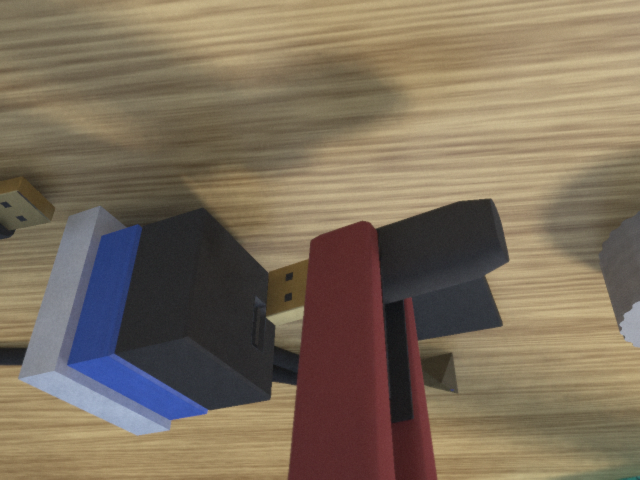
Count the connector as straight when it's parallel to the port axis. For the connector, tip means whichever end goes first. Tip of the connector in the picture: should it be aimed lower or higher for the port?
higher
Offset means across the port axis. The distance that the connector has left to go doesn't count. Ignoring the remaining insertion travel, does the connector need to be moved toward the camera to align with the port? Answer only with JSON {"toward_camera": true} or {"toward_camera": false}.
{"toward_camera": false}
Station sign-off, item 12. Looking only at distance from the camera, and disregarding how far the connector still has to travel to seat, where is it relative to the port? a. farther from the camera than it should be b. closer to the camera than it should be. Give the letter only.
b
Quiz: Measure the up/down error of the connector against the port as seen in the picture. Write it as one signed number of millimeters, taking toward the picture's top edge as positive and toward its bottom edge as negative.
+4.9 mm
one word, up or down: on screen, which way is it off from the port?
up
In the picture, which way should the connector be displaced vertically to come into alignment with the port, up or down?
Down
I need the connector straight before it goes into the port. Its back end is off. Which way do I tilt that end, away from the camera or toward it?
Away from the camera.
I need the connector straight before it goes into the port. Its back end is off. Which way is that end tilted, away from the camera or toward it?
Toward the camera.
